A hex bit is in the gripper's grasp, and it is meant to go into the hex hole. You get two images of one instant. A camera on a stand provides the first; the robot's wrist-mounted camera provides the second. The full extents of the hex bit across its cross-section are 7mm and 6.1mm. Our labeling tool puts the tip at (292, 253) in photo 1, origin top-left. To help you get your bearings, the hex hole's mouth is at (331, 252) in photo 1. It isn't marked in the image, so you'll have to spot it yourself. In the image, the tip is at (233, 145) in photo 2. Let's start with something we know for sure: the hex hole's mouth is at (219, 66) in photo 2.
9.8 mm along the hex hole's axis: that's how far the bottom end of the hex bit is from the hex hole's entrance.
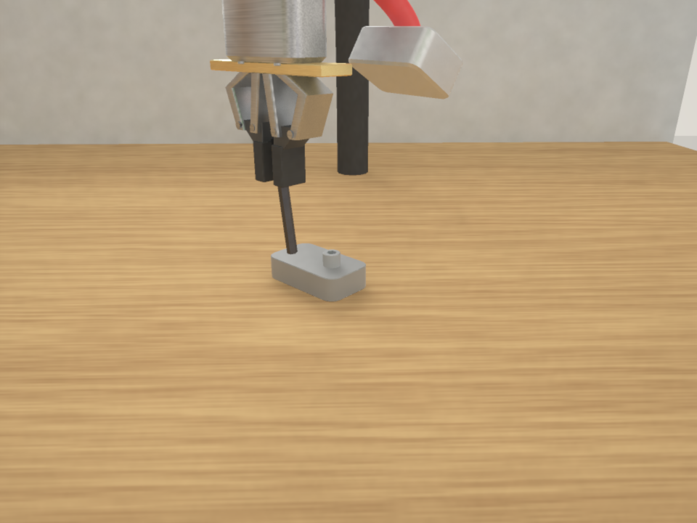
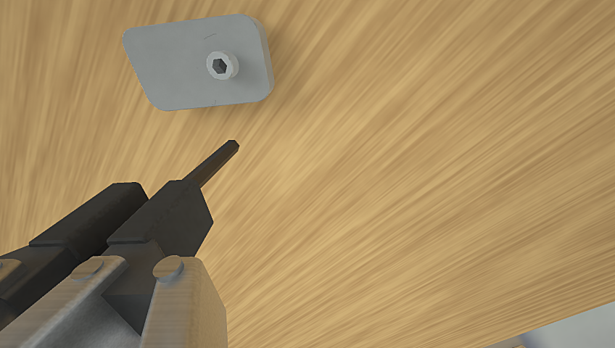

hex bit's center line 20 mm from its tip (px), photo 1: (288, 223)
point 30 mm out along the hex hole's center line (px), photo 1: (331, 211)
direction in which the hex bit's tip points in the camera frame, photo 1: [0.10, 0.95, 0.28]
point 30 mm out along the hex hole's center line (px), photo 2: (187, 75)
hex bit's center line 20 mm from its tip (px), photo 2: (212, 164)
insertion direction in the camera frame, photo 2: [0.02, -0.52, 0.86]
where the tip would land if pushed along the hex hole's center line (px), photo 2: (239, 138)
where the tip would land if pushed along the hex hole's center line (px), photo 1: (293, 266)

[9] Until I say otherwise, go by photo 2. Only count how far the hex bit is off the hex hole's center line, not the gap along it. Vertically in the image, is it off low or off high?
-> Low

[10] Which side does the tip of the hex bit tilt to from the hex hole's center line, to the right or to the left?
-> right

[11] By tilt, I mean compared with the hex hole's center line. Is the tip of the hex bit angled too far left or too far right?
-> Too far right

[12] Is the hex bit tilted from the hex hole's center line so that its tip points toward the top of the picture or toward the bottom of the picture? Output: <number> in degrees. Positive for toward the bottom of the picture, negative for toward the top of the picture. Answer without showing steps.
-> -1.0
